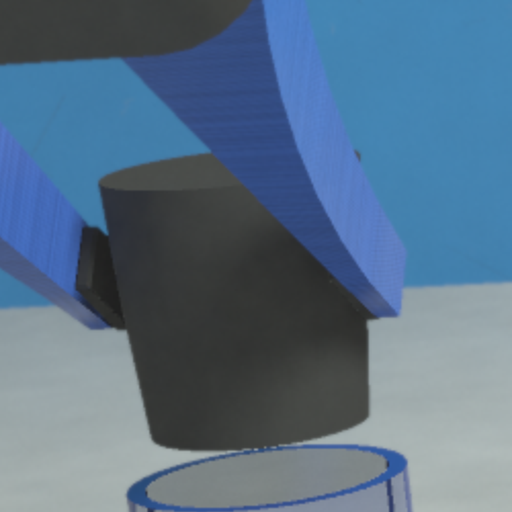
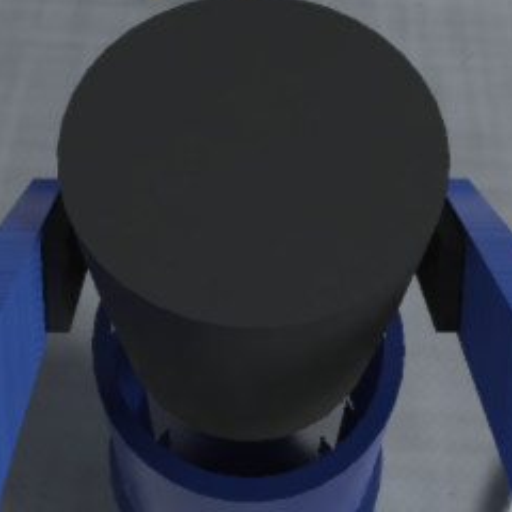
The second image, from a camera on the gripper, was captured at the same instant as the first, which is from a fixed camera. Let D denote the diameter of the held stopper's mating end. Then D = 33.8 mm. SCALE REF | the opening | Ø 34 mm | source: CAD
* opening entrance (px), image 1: [267, 477]
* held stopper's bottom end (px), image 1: [260, 425]
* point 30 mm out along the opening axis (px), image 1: [241, 266]
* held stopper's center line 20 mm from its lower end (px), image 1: [243, 284]
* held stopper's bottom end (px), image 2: [248, 307]
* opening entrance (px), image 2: [248, 332]
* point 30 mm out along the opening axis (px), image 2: [251, 212]
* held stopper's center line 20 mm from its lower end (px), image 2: [250, 225]
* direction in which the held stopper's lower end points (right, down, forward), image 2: [0.00, 0.67, 0.75]
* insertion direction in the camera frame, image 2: [0.00, 0.67, 0.75]
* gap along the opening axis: 7.4 mm
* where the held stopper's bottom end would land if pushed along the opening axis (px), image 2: [248, 333]
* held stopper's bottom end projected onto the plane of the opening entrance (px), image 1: [267, 477]
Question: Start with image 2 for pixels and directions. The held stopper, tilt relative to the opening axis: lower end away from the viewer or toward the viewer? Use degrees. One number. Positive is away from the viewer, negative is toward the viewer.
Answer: 0
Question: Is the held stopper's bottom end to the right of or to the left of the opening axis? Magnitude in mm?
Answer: 0.0 mm
